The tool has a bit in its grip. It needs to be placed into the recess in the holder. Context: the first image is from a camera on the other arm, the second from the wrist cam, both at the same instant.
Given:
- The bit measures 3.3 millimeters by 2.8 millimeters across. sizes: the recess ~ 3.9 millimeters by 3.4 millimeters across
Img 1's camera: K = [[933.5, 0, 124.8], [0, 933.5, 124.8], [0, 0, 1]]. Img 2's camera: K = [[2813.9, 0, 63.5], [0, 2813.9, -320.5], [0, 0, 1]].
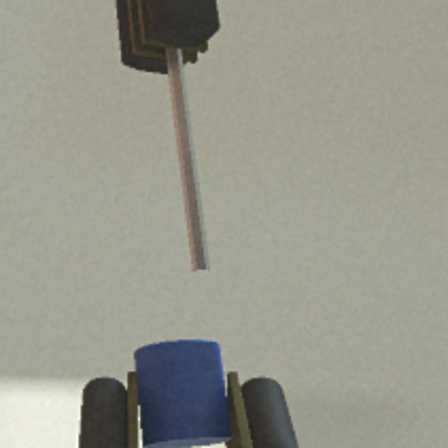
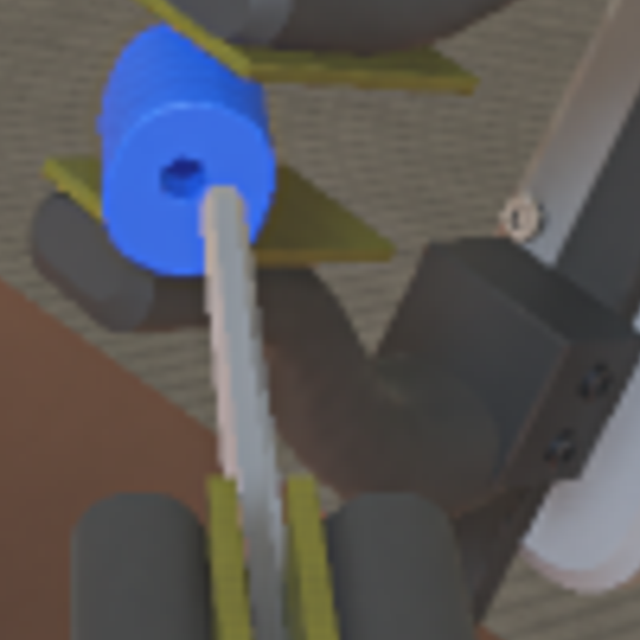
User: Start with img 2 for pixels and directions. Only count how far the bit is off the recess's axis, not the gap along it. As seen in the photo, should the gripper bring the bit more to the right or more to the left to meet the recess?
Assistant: It should bring it more to the left.

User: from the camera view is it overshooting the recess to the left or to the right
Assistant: to the right

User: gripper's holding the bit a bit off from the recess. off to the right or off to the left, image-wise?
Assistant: to the right

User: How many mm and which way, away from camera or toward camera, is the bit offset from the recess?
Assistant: 4.7 mm toward the camera.
